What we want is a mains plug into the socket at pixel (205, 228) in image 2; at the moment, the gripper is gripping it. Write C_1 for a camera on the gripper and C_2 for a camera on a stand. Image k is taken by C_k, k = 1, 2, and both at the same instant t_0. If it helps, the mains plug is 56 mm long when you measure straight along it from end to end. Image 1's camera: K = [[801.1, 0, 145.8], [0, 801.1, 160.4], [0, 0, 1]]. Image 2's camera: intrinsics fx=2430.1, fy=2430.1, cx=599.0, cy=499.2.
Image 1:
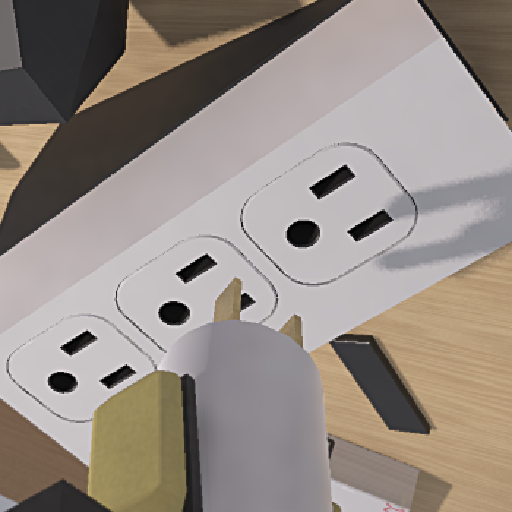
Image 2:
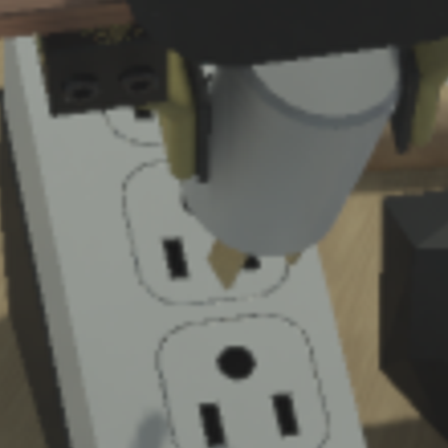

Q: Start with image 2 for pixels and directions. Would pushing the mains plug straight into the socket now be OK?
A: No. Swing the mains plug's tail end 7 deg left and 3 deg to the near side, pivoting on its leading end. Turn it 18 deg clockwise, as seen from its tail end. Shift the mains plug 5.4 mm left and 10.6 mm to the far side. Then push it straight in.
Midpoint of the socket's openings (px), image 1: [196, 300]
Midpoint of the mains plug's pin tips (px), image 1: [241, 326]
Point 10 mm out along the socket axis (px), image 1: [196, 333]
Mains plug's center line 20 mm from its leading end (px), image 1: [237, 402]
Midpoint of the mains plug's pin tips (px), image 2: [236, 237]
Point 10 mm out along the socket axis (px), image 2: [210, 200]
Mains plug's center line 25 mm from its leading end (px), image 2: [272, 158]
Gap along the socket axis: 17.2 mm
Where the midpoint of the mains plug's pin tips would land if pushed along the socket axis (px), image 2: [227, 286]
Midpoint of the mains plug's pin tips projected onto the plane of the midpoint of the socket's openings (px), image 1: [237, 267]
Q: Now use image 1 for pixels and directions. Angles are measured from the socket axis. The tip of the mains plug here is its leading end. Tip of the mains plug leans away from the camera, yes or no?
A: Yes
